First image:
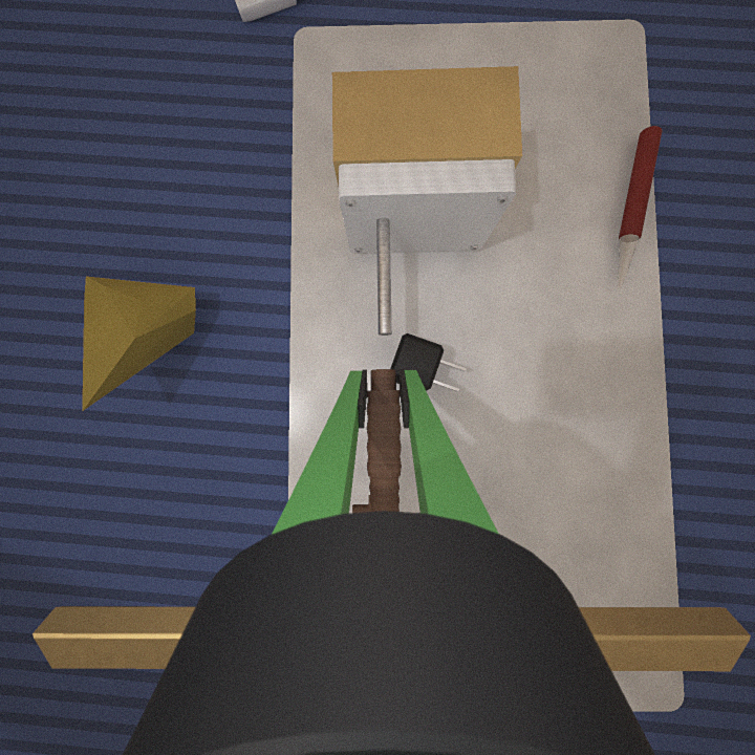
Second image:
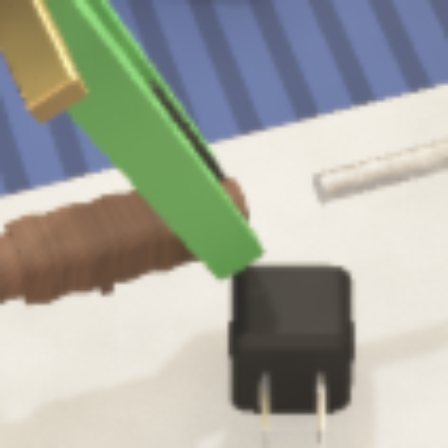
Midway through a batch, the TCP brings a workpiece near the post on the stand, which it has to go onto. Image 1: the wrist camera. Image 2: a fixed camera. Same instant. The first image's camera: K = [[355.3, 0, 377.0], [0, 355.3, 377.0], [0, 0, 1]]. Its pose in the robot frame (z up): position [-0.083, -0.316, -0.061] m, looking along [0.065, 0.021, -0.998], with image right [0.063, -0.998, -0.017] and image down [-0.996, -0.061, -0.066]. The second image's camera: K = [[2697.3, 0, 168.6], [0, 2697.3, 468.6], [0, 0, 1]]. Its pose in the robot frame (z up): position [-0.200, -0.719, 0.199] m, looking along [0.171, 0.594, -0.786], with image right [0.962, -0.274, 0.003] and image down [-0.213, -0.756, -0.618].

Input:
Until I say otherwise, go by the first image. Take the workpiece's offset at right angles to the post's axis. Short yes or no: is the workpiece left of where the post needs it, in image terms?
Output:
Yes
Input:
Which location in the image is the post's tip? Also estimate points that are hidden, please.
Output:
(385, 334)
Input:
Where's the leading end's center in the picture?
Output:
(383, 370)
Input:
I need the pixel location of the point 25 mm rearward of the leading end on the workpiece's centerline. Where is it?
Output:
(383, 418)
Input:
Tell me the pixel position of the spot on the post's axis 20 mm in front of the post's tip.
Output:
(385, 372)
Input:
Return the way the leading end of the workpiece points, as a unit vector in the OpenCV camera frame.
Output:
[-0.01, -1.00, 0.07]
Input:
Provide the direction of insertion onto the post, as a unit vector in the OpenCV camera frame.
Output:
[-0.02, -1.00, 0.07]
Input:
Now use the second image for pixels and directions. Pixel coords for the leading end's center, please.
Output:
(239, 206)
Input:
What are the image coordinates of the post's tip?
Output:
(318, 189)
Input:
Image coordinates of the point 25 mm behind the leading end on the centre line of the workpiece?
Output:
(135, 233)
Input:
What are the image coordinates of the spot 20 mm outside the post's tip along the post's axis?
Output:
(237, 211)
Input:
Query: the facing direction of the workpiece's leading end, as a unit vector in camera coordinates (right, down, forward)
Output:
[0.94, -0.27, 0.21]
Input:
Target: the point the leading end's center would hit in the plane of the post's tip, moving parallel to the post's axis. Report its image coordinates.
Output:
(316, 185)
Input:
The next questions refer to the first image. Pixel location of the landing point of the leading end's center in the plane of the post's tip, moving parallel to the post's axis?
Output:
(382, 334)
